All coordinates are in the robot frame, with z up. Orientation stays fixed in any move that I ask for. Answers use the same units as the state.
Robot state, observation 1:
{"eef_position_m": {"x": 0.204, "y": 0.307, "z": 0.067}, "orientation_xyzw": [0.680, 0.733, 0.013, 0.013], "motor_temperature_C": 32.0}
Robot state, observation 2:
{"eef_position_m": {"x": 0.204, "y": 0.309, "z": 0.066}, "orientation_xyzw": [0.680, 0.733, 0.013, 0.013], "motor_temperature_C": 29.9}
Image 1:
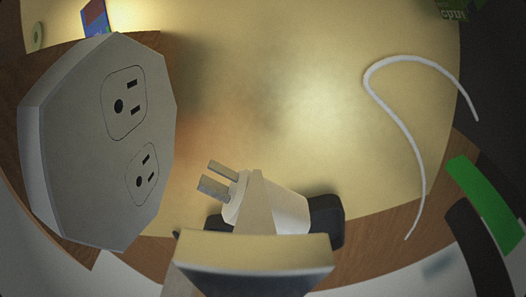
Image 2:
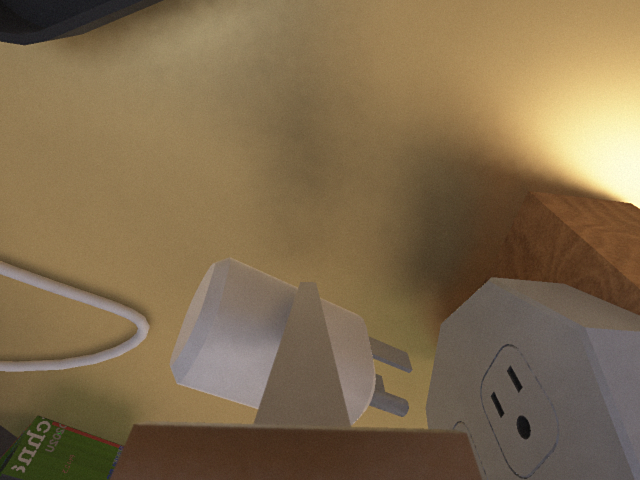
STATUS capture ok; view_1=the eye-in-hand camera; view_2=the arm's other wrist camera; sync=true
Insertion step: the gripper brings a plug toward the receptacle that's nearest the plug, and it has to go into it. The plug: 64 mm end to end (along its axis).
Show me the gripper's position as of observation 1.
{"x": 0.204, "y": 0.307, "z": 0.067}

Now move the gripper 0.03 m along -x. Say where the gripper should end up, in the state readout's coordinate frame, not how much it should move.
{"x": 0.174, "y": 0.309, "z": 0.066}
